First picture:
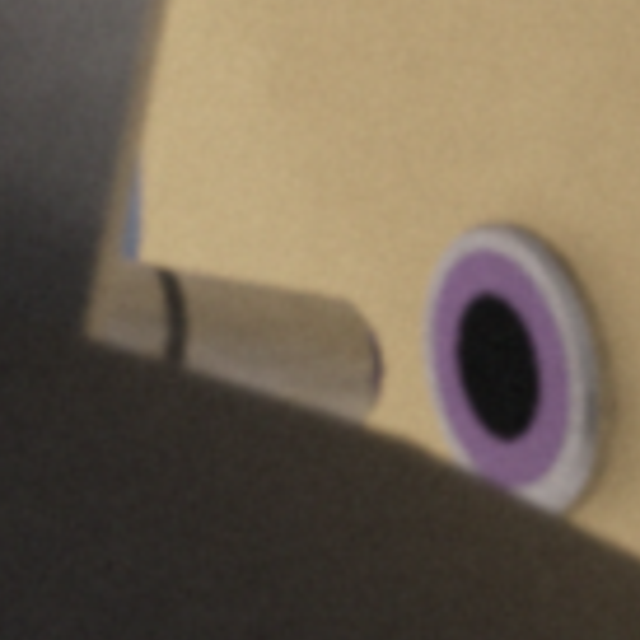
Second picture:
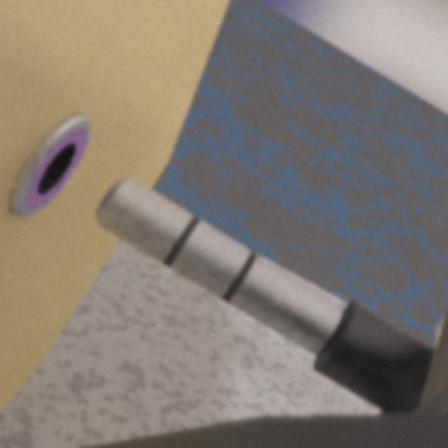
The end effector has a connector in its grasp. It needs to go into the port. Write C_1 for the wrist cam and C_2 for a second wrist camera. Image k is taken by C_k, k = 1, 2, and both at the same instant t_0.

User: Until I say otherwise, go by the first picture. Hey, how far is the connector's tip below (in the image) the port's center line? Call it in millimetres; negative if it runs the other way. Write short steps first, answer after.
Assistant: Tip at (361, 369), port at (497, 366)
Gap along the axis ≈ 6.3 mm
Pushed straight in, it lands at (500, 380)
Its miss has a component of 14.6 px toward the bottom of the picture
Scale that way ≈ 22.49 px/mm
Offset = 14.6 / 22.49 = 0.6 mm
Answer: +0.6
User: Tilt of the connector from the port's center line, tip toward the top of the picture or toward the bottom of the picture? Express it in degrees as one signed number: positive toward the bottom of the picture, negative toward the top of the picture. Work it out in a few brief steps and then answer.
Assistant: Tip at (361, 369)
10 mm back along its center line: (140, 329)
If it were straight, that would be at (144, 351)
The difference has a component of 22.1 px toward the top of the picture
At about 21.9 px/mm, that's 22.1 / 21.9 = 1.0 mm
Its tail end leans asin(1.0 / 10) = 6° that way, so its tip points toward the bottom of the picture
Answer: +6
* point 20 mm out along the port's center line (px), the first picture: (63, 331)
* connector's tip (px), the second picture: (106, 196)
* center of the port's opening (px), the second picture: (56, 169)
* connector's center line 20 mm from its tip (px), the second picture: (261, 290)
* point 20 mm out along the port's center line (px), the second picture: (214, 261)
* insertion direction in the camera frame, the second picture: [-0.85, -0.52, -0.07]
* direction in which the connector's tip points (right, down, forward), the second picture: [-0.83, -0.54, -0.17]
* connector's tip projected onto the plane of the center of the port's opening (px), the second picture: (56, 166)
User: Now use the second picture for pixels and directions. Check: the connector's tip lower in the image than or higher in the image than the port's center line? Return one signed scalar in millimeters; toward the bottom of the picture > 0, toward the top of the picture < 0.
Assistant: -0.2
